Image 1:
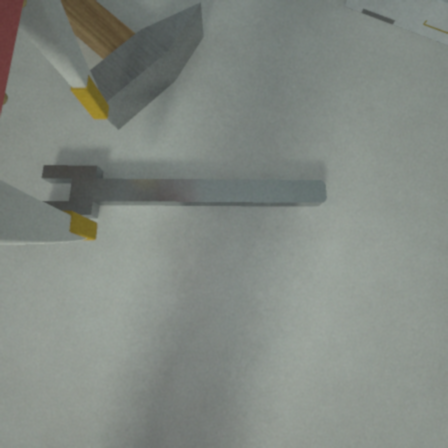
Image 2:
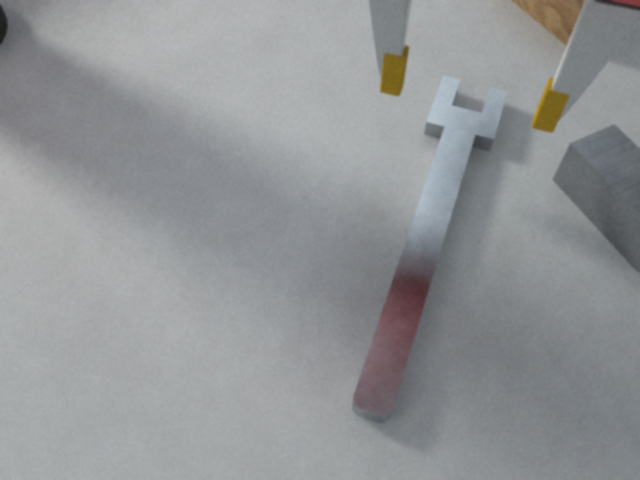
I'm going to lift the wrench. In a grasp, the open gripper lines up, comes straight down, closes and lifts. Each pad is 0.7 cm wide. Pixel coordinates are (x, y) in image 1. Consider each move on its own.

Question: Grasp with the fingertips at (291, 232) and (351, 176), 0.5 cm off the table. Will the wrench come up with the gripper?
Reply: No

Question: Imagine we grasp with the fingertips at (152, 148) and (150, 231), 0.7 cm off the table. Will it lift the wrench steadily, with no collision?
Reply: Yes.

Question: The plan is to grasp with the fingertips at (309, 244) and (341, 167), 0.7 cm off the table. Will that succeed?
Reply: No

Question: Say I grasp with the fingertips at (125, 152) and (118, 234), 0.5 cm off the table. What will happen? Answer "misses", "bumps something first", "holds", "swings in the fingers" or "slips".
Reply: holds

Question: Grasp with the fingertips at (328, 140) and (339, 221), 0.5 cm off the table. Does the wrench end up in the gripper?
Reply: No

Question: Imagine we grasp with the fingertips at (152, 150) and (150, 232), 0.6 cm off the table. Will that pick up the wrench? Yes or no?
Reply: Yes

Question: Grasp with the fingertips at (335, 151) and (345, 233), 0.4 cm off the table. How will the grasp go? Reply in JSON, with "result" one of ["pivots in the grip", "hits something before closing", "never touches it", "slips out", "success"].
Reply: {"result": "never touches it"}

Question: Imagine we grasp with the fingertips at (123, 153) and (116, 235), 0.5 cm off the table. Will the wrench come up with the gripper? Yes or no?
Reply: Yes

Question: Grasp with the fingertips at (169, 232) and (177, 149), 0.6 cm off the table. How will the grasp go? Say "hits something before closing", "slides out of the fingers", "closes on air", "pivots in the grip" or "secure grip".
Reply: secure grip

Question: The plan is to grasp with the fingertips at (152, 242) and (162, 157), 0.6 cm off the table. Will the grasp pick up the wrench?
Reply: Yes.
